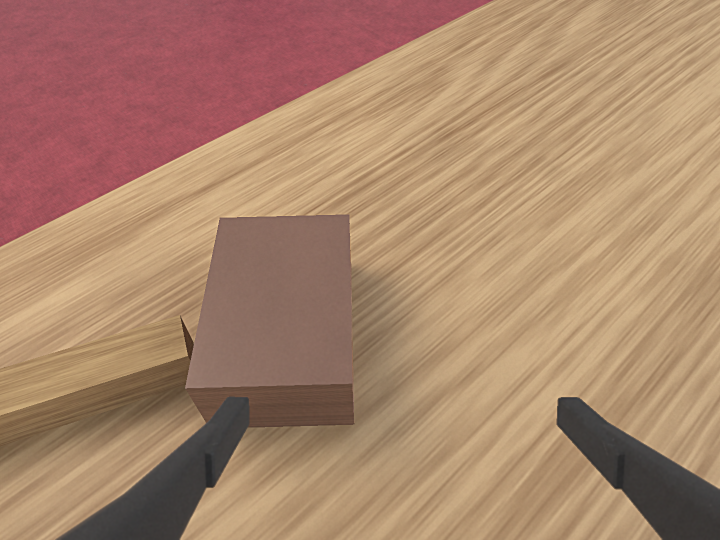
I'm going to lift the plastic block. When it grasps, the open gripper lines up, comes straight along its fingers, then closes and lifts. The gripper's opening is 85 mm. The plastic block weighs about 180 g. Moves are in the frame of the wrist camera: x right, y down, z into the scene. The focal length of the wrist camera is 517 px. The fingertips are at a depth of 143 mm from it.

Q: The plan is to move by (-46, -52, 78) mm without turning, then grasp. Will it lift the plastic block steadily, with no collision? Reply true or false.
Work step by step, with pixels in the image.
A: Open fingertips: (180, 240) and (378, 239)
Their height above the table: 47 mm
Way in: clear.
Between the pads: nothing. They close 10 mm to the side of it.
Answer: false

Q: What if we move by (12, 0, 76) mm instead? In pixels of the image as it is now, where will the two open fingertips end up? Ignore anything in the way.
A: (315, 362) and (515, 362)

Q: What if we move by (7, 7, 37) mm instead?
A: (293, 402) and (536, 402)

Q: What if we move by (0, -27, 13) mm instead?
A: (258, 311) and (540, 311)

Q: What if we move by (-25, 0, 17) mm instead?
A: (182, 395) and (455, 396)

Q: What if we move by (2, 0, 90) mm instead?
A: (295, 356) and (484, 356)

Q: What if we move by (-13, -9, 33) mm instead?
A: (233, 359) and (481, 359)

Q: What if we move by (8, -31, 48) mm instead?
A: (297, 292) and (527, 291)

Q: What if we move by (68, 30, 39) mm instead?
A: (465, 464) and (707, 465)
